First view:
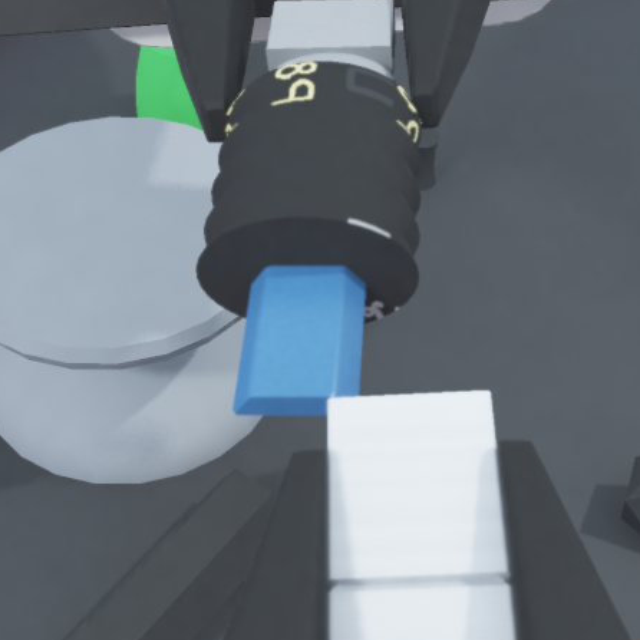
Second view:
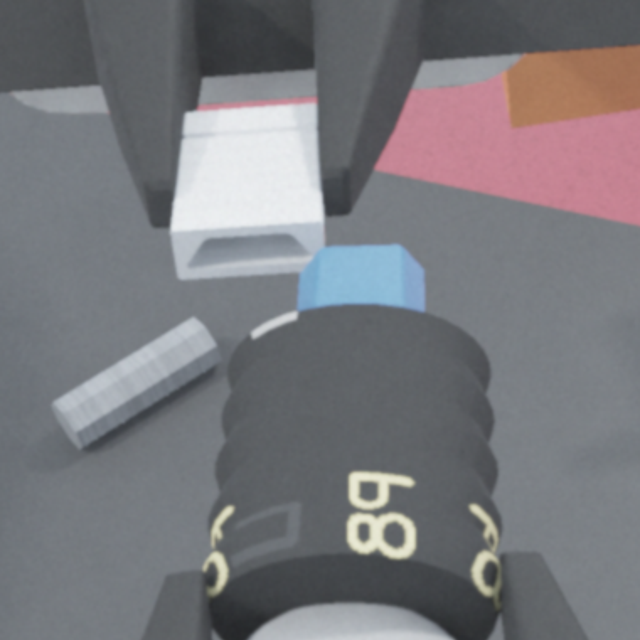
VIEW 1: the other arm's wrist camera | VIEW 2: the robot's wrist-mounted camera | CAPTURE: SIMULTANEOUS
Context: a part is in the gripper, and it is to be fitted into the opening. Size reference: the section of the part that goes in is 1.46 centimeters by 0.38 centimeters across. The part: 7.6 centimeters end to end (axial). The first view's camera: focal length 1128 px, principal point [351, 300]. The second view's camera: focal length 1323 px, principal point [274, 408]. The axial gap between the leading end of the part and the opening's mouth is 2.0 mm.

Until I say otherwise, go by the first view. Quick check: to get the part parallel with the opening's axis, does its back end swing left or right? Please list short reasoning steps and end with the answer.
Tip at [292, 406]
50 mm back along its center line: [323, 122]
If it were straight, that would be at [299, 107]
The difference has a component of 23.6 px right
At about 7.04 px/mm, that's 23.6 / 7.04 = 3.4 mm
Its back end leans asin(3.4 / 50) = 4° that way, so its tip points left
So: left

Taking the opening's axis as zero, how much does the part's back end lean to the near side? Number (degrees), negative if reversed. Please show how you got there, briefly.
Tip at [292, 406]
50 mm back along its center line: [323, 122]
If it were straight, that would be at [299, 107]
The difference has a component of 15.1 px to the far side
At about 5.27 px/mm, that's 15.1 / 5.27 = 2.9 mm
Its back end leans asin(2.9 / 50) = 3° that way, so its tip points to the near side
So: -3

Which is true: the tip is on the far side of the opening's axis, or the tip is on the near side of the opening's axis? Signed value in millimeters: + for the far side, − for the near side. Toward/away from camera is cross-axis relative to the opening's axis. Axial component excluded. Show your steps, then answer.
The first view: tip at [292, 406], opening at [409, 411]
The second view: tip at [361, 258], opening at [249, 250]
Let g be the gap along the axis, d the offset away from the first view's camera, and s the offset to the right in the first view
s ≈ -13.1 mm
In the first view it looks 1.3 mm out along the axis: 0.84 g - 0.54 d - 0.03 s = 1.3
In the second view it looks 0.4 mm out along the axis: 0.57 g + 0.81 d + 0.15 s = 0.4
Solving: g = 2.0 mm, d = 1.5 mm
So: 1.5
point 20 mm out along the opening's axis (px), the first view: [402, 273]
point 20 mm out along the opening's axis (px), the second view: [245, 357]
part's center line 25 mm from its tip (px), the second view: [357, 409]
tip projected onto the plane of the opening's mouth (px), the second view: [360, 248]
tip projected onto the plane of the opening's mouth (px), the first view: [292, 421]
